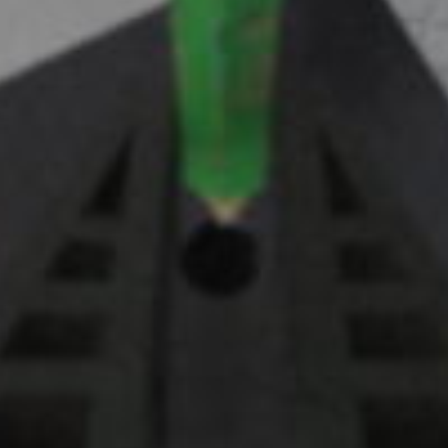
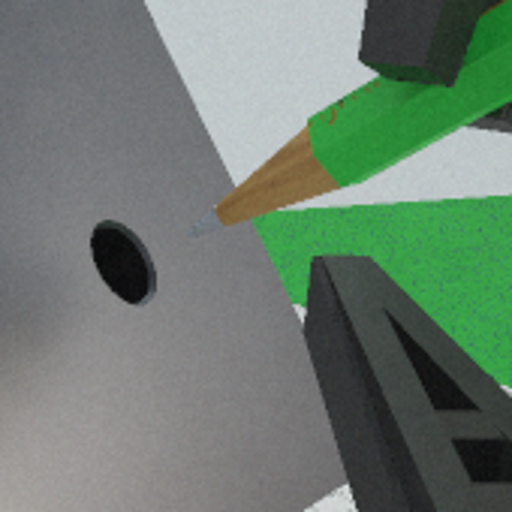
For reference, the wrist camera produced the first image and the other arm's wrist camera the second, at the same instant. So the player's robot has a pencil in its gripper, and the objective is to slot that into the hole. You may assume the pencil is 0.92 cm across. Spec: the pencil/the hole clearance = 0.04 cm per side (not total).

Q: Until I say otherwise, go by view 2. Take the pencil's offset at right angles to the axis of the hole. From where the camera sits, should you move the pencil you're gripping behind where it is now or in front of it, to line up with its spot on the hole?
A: Behind

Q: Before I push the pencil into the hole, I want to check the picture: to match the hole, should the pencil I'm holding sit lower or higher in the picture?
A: higher

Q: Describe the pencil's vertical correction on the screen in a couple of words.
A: Move it up
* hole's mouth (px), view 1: [220, 255]
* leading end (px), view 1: [225, 218]
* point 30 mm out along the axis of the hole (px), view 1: [219, 183]
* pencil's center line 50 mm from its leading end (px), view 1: [226, 49]
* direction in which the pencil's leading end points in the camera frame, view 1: [0.00, 0.38, 0.93]
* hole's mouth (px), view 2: [124, 262]
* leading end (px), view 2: [189, 234]
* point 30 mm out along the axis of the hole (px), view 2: [327, 144]
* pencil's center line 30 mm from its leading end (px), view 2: [413, 105]
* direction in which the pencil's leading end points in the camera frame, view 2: [-0.67, 0.41, 0.61]
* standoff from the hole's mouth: 11 mm
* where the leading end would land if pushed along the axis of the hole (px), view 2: [121, 273]
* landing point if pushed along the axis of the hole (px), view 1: [225, 242]
